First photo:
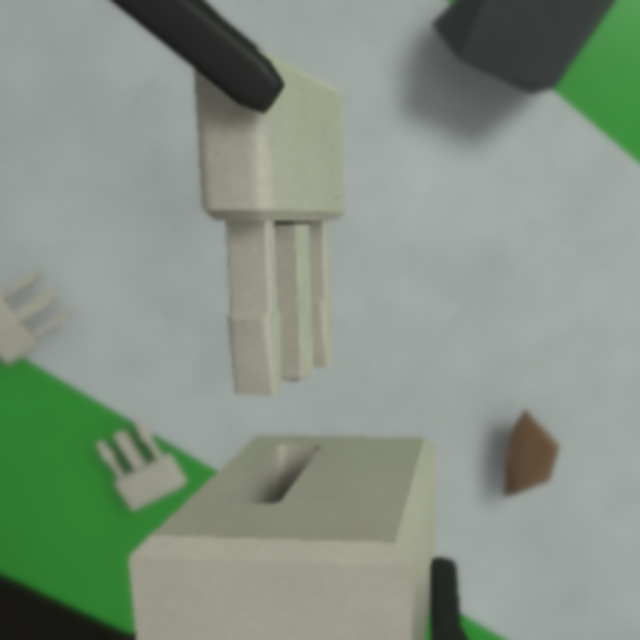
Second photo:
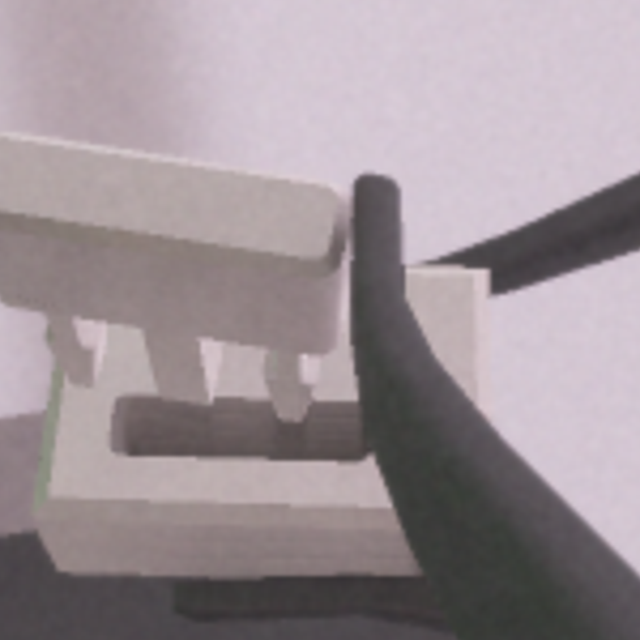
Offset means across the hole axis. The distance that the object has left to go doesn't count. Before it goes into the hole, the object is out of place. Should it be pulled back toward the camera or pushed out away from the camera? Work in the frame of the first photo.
Pulled back
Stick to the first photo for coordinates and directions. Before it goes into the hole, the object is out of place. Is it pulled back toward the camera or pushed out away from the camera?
Pushed out
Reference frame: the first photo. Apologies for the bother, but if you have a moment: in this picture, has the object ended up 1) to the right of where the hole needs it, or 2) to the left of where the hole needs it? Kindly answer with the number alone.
1
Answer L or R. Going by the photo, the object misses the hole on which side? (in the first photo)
R
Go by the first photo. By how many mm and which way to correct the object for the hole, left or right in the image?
1.6 mm left
